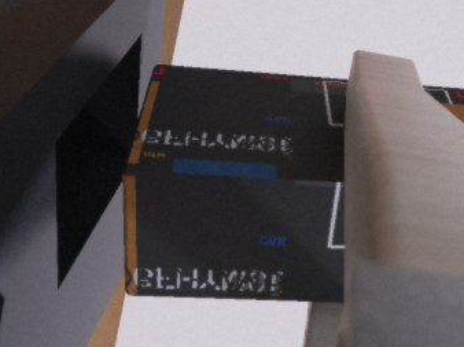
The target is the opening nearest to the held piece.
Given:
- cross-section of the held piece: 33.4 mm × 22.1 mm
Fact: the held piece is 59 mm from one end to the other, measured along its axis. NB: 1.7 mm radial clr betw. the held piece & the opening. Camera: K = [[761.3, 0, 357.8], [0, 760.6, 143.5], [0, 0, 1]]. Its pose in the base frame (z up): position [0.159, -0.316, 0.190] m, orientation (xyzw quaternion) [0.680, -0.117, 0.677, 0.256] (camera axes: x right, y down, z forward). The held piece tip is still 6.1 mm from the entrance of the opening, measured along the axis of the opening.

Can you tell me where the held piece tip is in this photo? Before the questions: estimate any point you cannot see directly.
[140, 171]
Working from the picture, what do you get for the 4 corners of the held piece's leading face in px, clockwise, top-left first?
[153, 67], [153, 171], [124, 290], [122, 171]
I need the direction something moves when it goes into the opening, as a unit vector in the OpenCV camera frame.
[-0.98, -0.19, -0.05]
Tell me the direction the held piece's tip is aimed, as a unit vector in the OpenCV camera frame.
[-0.99, -0.07, -0.16]
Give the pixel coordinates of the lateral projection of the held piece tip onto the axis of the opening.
[141, 159]
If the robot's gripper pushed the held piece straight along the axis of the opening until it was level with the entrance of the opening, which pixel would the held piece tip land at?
[102, 164]
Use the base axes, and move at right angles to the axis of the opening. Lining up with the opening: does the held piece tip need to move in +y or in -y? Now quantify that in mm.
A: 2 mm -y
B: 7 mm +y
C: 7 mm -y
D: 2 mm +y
D
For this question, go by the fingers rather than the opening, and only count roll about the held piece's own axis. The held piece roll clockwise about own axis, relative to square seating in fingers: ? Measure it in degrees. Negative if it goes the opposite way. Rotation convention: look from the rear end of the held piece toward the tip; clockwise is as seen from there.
-3
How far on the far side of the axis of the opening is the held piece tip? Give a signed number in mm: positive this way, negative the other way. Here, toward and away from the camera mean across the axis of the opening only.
1
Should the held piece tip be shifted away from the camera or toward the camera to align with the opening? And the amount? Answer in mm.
toward, 1 mm
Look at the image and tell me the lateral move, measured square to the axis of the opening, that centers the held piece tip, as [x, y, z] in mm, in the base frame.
[0.4, 2.1, 0.0]
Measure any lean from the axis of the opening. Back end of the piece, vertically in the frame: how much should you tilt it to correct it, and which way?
8°, down
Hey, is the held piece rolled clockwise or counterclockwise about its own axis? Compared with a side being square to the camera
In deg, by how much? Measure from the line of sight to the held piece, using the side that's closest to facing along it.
counterclockwise, 33 degrees
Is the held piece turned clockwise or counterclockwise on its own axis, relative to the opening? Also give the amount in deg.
clockwise, 1 degree
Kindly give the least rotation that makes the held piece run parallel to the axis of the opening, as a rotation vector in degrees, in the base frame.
[3, -9, 0]
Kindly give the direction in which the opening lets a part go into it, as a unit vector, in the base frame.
[0.00, 0.00, -1.00]
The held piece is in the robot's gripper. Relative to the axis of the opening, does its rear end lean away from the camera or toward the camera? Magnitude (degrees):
away, 6 degrees
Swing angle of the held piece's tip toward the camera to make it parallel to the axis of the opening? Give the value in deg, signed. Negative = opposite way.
-6
